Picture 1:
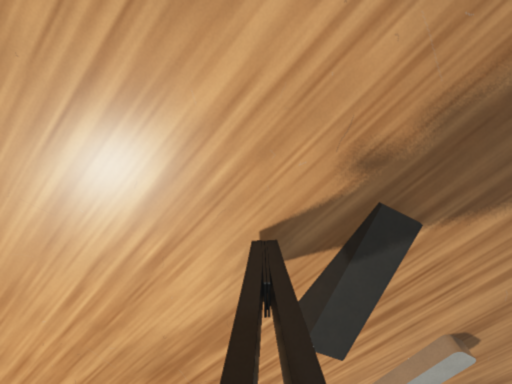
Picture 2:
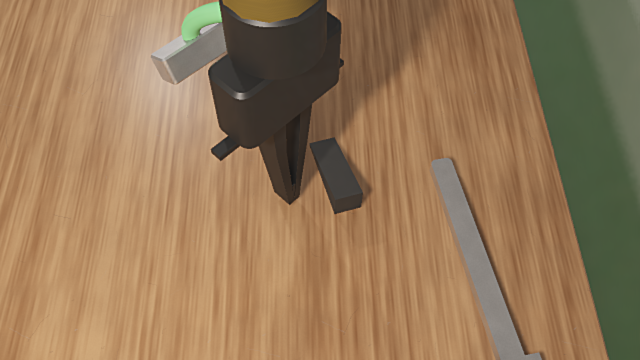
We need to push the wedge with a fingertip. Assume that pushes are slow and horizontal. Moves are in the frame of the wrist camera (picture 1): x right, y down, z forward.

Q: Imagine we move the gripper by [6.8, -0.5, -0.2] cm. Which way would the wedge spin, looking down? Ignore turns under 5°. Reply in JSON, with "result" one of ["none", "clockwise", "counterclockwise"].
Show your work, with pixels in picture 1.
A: The push goes from [264, 256] to [405, 247].
In picture 1, it goes mostly right.
The center of mass is at [345, 292]. Projected to the push's height, it's at [343, 288].
The push's line passes above the center of mass.
Pushing right, above the center of mass, turns it clockwise.
Answer: {"result": "clockwise"}

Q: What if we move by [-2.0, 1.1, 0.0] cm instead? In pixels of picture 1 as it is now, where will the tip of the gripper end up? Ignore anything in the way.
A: [225, 278]
